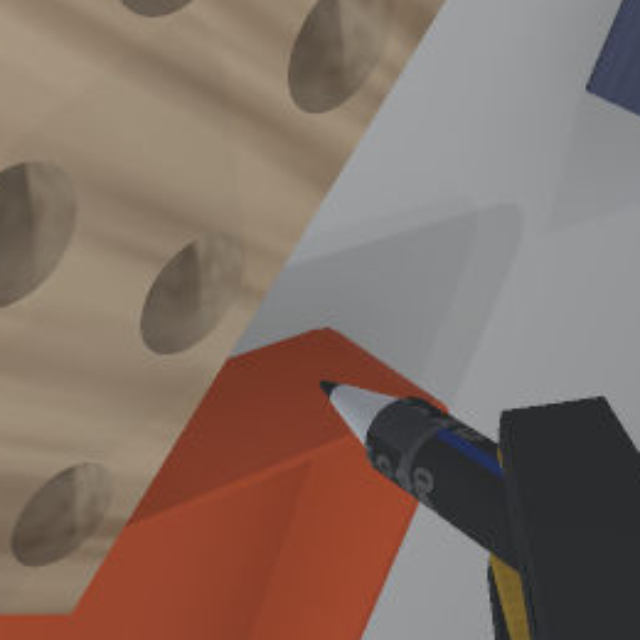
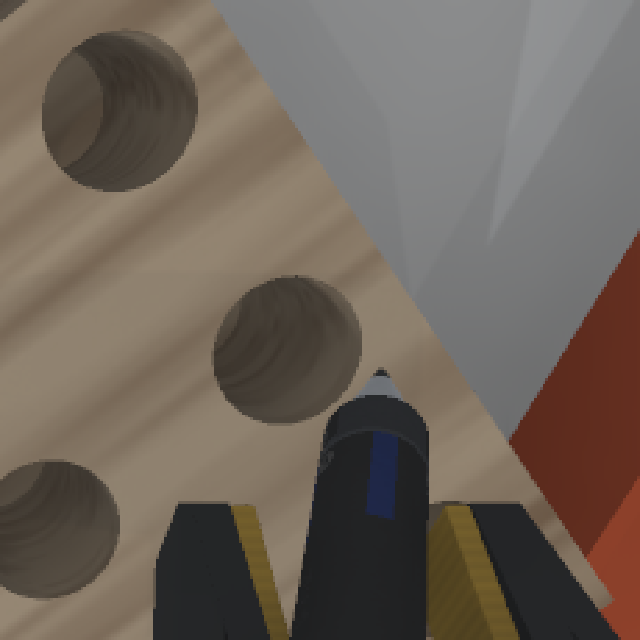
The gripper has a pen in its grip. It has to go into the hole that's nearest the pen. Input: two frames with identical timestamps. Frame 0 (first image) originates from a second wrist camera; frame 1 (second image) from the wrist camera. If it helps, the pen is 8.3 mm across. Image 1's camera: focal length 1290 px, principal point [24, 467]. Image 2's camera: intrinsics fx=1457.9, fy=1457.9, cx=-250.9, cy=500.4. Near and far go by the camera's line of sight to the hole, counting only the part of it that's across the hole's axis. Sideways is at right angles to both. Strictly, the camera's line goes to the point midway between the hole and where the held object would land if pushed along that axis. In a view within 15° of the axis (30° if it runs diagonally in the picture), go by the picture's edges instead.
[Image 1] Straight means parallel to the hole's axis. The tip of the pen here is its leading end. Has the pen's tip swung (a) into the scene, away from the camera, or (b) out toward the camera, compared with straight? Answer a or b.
a

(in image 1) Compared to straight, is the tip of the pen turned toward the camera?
No

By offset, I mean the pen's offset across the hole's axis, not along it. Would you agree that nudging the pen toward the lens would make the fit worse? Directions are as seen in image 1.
No

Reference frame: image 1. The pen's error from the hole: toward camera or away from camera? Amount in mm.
Away from camera, 1.8 mm.
